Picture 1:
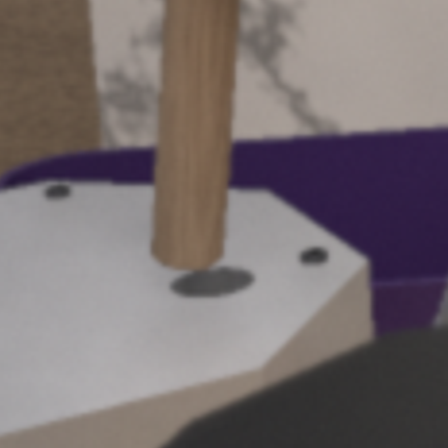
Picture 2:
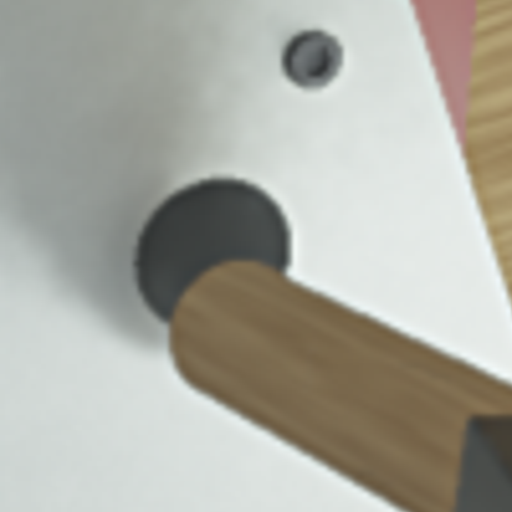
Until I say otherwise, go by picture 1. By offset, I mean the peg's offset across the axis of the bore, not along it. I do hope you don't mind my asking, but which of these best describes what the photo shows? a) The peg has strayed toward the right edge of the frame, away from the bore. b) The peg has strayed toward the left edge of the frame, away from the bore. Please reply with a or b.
b
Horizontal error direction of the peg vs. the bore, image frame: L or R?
L
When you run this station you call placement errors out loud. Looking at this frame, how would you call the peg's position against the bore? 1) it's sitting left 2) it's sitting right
1
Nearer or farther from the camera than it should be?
nearer
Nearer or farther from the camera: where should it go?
farther
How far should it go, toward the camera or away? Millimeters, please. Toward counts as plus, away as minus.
-2.1 mm
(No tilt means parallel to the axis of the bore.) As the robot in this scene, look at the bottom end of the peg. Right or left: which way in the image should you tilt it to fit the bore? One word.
right
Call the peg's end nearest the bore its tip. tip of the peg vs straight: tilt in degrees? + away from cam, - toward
+9°
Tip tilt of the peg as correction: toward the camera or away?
As correction, the tip should be tilted 9° toward the camera.
